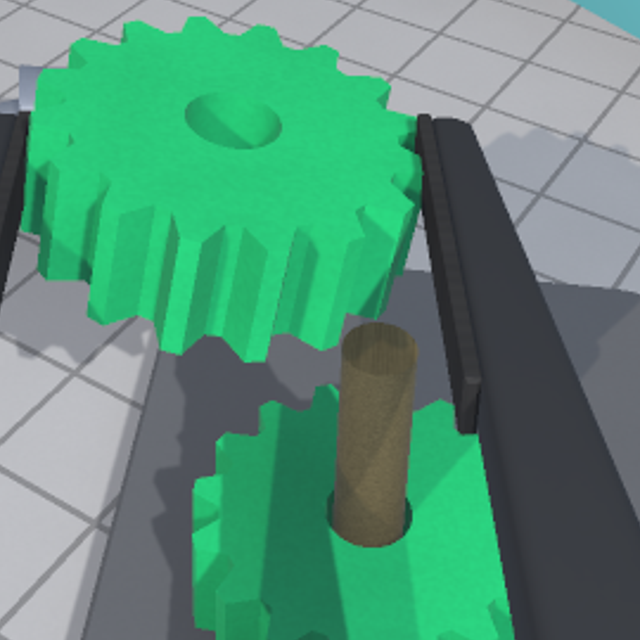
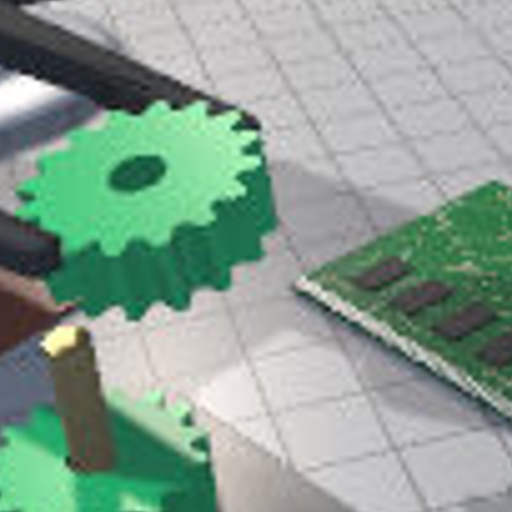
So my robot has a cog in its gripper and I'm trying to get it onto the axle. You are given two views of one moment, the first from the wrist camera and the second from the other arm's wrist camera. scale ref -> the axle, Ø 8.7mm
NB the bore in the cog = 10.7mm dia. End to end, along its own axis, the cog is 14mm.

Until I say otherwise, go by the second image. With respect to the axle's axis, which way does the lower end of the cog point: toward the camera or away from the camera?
away
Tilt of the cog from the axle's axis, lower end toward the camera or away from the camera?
away
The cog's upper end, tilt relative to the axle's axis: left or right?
left
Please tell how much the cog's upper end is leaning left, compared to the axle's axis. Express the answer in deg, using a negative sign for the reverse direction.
+6.8
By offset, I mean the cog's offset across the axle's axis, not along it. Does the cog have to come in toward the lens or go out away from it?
in
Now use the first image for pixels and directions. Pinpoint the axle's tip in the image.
(380, 348)
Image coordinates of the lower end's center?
(213, 223)
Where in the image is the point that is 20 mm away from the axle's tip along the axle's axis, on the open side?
(389, 207)
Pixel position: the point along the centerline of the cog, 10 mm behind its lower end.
(227, 151)
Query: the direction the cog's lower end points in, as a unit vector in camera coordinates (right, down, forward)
[-0.16, 0.87, 0.47]
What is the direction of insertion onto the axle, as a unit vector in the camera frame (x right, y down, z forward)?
[-0.01, 0.88, 0.48]
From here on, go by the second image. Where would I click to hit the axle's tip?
(67, 340)
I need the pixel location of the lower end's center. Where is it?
(156, 237)
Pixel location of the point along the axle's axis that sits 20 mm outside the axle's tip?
(47, 242)
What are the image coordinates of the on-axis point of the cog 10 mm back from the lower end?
(142, 192)
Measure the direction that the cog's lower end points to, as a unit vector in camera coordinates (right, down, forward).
[0.10, 0.68, 0.73]
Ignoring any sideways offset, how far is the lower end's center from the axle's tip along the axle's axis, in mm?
13 mm
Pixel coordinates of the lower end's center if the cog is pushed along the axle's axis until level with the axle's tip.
(166, 299)
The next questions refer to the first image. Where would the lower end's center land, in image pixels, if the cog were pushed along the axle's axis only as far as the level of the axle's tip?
(214, 312)
